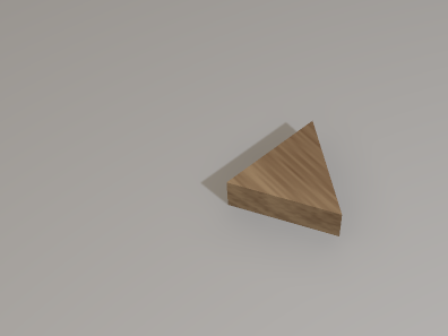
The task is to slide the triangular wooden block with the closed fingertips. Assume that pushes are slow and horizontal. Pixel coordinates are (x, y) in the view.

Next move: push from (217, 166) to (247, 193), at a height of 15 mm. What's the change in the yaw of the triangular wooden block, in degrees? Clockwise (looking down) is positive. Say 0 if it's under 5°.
-14
